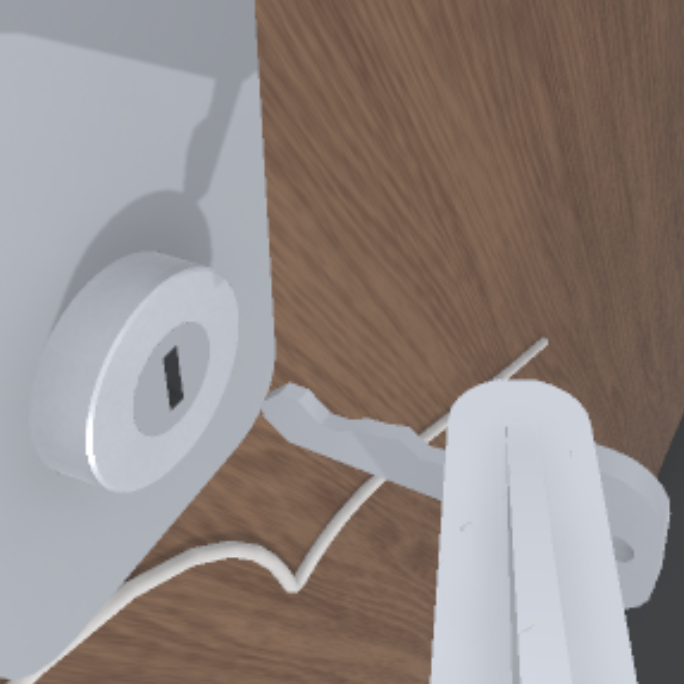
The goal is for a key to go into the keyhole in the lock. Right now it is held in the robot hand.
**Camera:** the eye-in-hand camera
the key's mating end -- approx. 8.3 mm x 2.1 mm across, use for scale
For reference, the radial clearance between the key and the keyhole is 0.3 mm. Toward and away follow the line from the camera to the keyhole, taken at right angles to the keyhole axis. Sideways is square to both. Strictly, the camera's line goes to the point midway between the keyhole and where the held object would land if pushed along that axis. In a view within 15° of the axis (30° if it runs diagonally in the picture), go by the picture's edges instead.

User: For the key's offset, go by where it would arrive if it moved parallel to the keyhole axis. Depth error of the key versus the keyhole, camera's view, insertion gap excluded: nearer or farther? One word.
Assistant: farther
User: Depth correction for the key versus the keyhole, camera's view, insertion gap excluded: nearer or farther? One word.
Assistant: nearer
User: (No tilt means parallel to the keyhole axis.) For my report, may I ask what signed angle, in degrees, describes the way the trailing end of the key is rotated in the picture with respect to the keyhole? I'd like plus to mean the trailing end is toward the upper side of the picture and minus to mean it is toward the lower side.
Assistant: -2°
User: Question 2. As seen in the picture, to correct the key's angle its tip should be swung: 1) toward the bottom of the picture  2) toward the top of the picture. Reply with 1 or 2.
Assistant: 1
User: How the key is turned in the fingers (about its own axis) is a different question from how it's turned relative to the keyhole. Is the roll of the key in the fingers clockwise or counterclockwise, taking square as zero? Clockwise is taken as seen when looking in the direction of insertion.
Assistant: counterclockwise
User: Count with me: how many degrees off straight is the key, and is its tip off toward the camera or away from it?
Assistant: 6 degrees, away from the camera.
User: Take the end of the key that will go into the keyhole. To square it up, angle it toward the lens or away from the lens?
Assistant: Toward the lens
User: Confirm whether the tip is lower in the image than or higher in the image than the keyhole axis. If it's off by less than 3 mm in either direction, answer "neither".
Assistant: neither
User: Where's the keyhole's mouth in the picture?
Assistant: [173, 378]
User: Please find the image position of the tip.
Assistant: [267, 404]
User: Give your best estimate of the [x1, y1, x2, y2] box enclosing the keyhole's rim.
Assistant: [162, 344, 183, 411]
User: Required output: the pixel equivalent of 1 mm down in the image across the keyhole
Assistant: 8.7
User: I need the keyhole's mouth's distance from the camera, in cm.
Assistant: 12.7 cm
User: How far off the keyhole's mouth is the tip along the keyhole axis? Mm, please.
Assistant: 11.8 mm
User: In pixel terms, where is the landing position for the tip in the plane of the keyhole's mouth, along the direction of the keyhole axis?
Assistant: [181, 376]
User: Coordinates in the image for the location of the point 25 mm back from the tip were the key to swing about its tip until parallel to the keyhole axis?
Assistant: [460, 466]
